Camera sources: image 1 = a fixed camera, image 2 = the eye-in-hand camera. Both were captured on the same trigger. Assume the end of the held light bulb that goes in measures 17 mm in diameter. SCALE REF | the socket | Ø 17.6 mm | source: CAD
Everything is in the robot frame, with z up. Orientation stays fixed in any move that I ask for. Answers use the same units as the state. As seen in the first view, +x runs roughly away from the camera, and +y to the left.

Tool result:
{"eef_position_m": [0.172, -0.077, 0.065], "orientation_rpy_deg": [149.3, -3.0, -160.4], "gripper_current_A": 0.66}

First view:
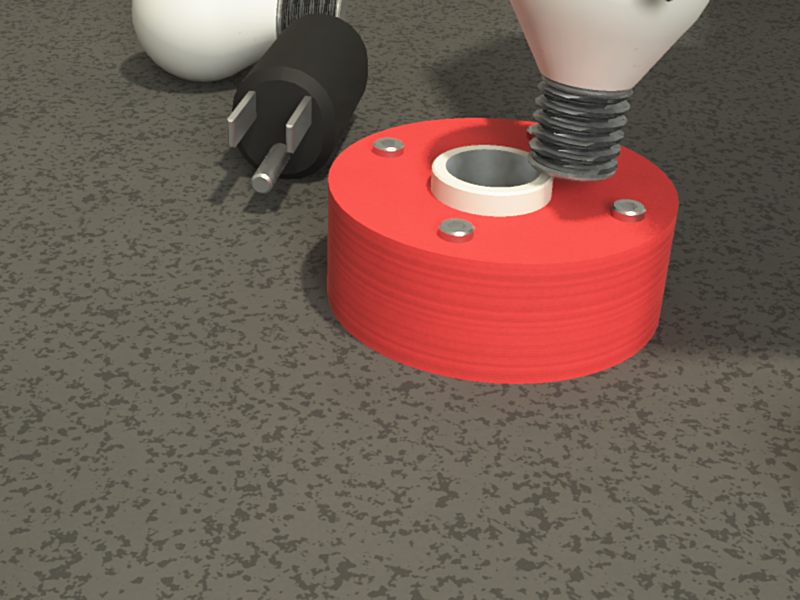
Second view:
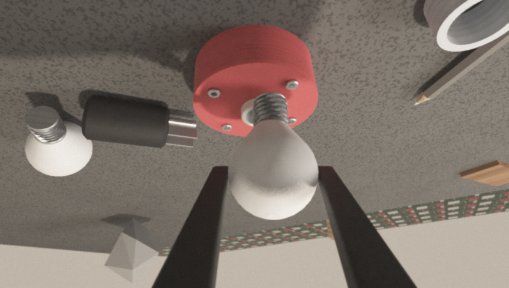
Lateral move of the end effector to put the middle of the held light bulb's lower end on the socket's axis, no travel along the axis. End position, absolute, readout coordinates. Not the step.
[0.171, -0.063, 0.065]

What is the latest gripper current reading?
0.66 A
